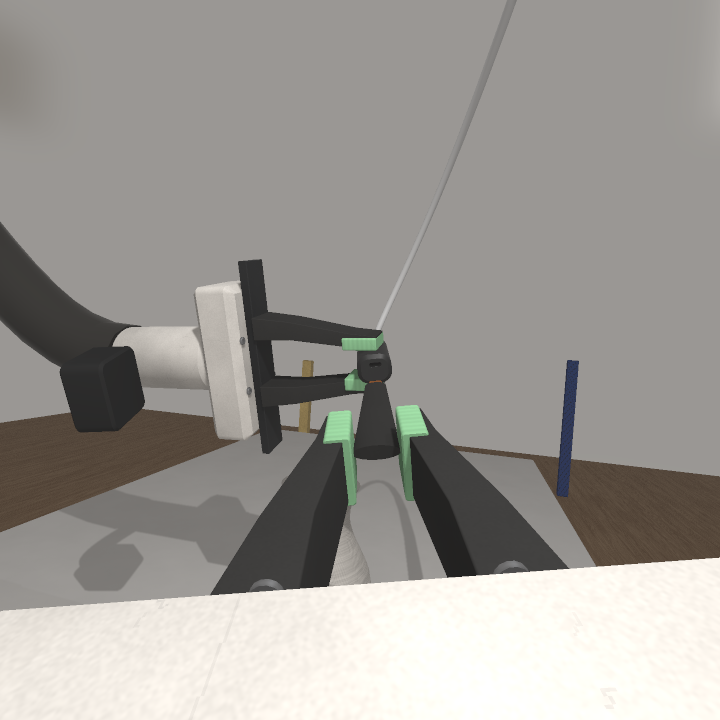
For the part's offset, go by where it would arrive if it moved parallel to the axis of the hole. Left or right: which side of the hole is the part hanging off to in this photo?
left
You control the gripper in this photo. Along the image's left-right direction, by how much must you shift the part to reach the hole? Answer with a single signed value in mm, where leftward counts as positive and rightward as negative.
-1 mm
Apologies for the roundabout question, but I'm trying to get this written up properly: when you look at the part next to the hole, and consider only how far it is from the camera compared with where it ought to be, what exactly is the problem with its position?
It's too close to the camera
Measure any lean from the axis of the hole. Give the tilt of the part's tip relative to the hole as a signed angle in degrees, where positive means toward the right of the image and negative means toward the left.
+2°
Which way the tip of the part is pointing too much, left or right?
It points too much to the right.
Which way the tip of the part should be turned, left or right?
It should be turned to the left.
